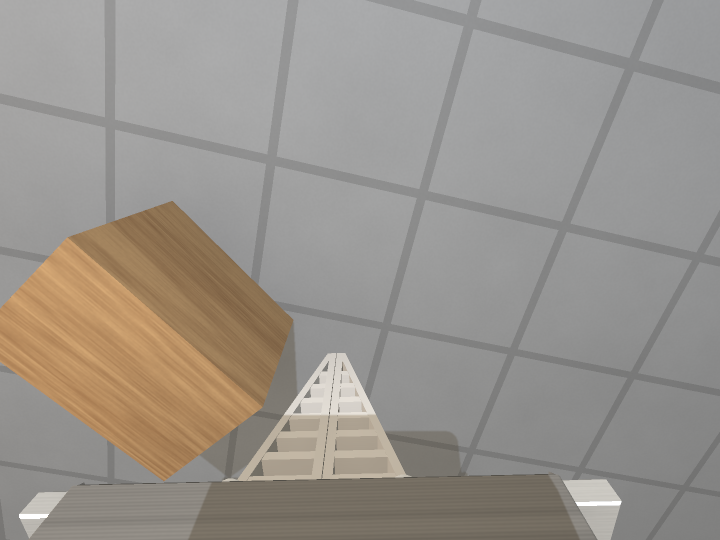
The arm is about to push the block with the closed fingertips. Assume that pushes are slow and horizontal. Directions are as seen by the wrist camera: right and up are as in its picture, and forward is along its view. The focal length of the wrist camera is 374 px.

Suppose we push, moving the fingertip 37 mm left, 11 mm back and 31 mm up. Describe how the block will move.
It slides, and turns counterclockwise by about 35° (seen from above).

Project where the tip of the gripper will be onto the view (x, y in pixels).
(224, 283)

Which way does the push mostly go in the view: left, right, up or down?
left

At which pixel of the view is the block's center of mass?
(168, 327)
